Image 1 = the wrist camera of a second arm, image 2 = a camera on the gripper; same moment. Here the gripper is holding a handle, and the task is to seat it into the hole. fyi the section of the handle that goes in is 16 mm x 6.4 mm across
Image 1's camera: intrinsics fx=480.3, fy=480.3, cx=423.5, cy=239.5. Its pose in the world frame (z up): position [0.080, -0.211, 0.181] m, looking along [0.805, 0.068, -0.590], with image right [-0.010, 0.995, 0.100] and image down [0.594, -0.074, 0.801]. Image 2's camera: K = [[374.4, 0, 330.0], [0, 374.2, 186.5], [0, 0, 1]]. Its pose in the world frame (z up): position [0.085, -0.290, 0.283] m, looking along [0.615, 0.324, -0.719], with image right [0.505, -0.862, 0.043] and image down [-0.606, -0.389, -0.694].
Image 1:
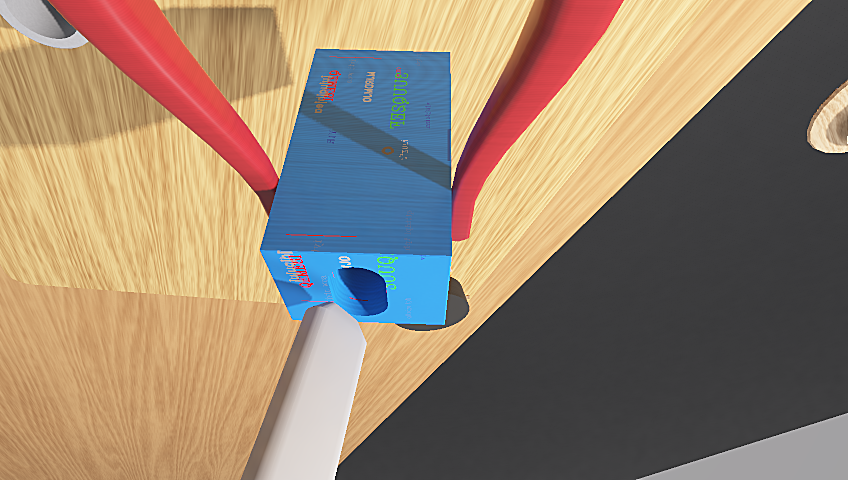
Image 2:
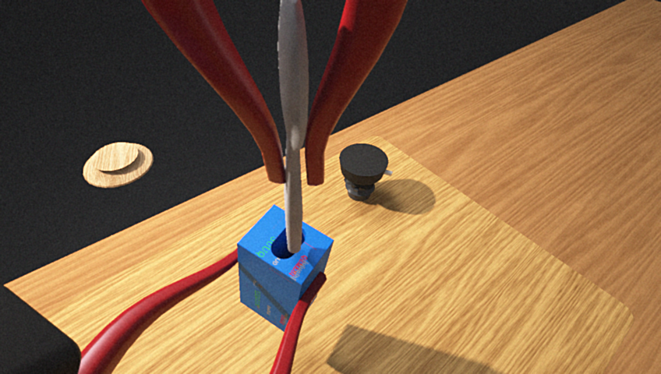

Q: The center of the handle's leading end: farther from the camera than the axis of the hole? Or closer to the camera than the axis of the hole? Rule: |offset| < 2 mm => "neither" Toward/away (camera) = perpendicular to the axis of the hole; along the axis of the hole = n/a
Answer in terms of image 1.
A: neither
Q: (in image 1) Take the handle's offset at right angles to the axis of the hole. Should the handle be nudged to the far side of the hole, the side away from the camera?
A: Yes
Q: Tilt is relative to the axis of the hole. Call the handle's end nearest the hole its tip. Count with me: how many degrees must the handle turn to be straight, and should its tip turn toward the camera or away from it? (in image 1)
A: 14 degrees, toward the camera.
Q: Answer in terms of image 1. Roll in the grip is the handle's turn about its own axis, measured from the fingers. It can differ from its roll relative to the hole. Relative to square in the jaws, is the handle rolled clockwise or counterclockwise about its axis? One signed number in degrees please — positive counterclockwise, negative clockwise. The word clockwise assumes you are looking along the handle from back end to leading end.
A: 12
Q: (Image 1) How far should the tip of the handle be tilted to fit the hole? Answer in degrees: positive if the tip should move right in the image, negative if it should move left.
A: -7°
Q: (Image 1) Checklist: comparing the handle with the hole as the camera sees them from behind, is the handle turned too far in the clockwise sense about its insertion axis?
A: No
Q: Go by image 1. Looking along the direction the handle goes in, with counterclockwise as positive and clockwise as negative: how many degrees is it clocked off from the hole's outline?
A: 41°
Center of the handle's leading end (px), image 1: [340, 315]
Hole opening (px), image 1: [359, 293]
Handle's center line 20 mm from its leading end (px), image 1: [315, 395]
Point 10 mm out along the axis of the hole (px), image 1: [354, 333]
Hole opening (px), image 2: [289, 241]
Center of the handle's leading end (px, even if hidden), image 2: [293, 240]
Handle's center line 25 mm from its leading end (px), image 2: [293, 222]
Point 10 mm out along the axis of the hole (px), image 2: [290, 230]
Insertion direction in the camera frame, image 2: [-0.16, 0.64, 0.75]
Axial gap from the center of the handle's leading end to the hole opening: 6 mm
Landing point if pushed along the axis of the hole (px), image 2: [292, 246]
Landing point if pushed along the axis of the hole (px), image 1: [344, 289]
